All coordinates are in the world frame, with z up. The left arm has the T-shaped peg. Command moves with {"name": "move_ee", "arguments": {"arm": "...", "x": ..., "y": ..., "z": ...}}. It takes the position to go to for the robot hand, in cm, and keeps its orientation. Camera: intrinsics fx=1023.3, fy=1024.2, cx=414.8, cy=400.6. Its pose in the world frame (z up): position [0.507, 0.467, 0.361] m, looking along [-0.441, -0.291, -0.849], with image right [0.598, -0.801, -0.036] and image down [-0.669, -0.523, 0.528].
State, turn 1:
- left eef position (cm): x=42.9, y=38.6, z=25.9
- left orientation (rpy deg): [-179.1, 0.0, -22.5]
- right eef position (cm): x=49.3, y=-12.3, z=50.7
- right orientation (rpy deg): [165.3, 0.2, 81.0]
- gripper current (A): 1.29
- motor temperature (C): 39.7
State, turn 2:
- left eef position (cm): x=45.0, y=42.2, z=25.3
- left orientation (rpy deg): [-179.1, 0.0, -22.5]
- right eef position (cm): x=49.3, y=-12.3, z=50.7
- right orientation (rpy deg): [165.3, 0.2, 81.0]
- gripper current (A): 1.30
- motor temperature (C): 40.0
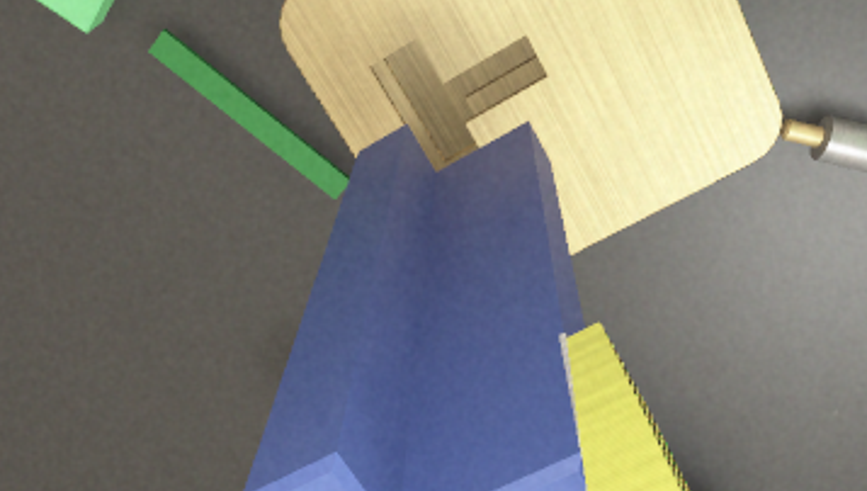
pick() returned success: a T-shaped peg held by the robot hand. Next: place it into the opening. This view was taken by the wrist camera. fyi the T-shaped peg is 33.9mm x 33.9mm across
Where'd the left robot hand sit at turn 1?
x=42.9, y=38.6, z=25.9
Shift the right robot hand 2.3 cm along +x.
{"name": "move_ee", "arguments": {"arm": "right", "x": 51.6, "y": -12.3, "z": 50.7}}
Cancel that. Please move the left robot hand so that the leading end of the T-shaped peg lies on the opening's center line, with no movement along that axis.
{"name": "move_ee", "arguments": {"arm": "left", "x": 45.8, "y": 42.7, "z": 25.3}}
